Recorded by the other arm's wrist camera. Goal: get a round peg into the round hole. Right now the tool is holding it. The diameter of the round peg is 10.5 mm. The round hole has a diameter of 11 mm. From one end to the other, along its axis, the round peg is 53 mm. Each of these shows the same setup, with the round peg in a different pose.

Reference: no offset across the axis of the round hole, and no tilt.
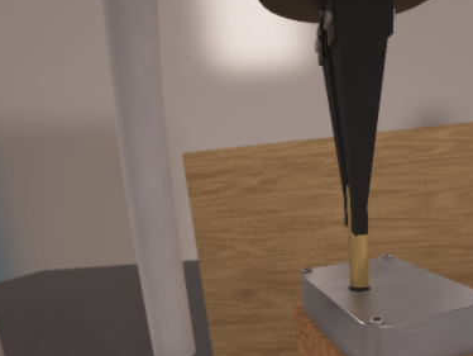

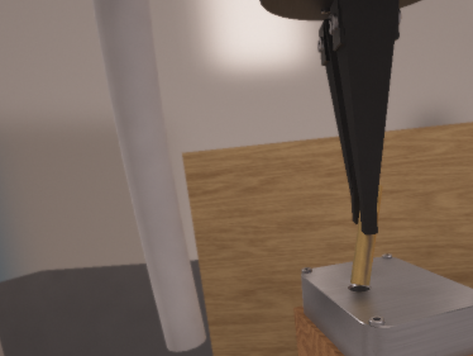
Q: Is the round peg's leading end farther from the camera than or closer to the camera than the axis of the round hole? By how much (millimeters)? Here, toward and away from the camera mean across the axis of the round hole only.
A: closer, 4.3 mm
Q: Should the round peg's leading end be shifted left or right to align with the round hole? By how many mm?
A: left, 0.1 mm

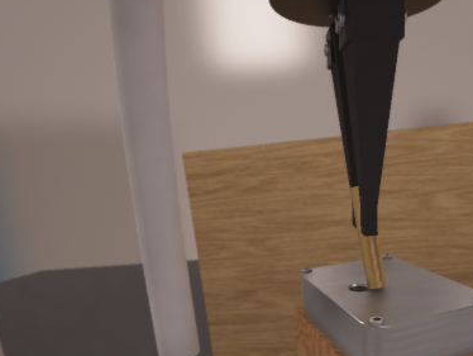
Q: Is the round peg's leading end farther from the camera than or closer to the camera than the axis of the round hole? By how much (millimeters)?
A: closer, 3.0 mm
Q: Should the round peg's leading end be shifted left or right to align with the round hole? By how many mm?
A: left, 9.5 mm

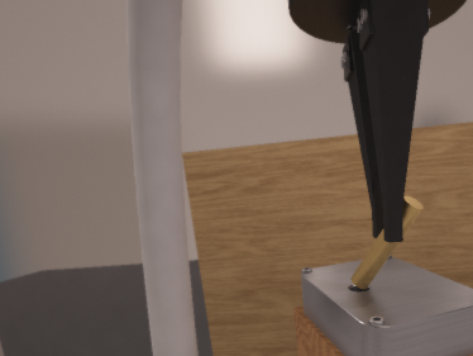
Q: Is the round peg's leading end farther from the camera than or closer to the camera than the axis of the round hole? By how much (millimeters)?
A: 0.0 mm
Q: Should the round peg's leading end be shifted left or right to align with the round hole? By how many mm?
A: 0.0 mm

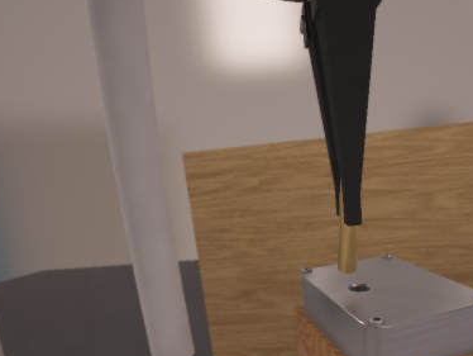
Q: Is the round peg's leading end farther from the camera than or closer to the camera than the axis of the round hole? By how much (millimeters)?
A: farther, 2.3 mm
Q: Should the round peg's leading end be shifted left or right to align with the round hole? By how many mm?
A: right, 6.3 mm

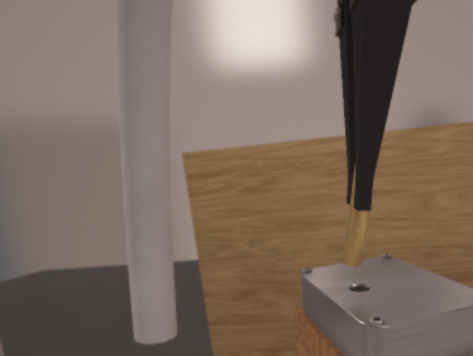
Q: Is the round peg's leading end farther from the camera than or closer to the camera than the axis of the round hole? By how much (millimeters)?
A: closer, 0.9 mm
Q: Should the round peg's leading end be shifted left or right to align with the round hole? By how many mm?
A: right, 3.6 mm

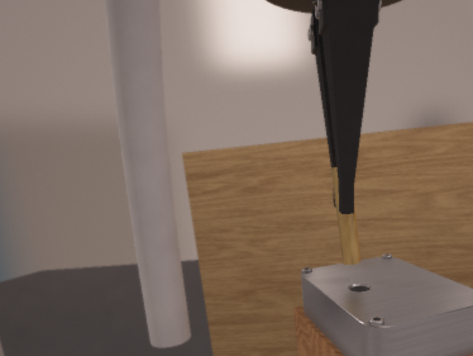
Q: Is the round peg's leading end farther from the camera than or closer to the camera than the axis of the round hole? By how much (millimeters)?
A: farther, 13.4 mm
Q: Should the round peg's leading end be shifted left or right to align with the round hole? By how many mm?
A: right, 4.0 mm

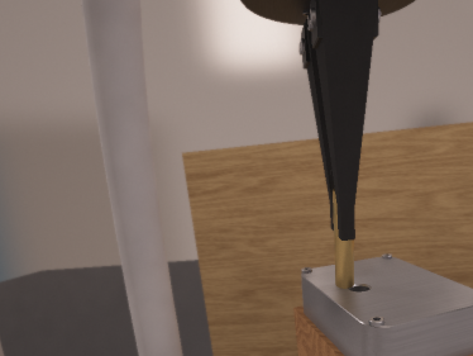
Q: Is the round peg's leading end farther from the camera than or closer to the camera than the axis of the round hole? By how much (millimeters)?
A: farther, 3.7 mm
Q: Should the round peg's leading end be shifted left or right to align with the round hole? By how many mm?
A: right, 8.1 mm
